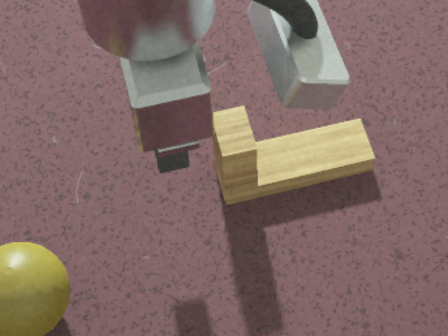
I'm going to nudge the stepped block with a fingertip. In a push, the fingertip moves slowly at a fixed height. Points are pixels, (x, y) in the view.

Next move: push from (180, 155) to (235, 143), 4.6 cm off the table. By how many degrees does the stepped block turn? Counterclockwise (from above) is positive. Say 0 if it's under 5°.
0
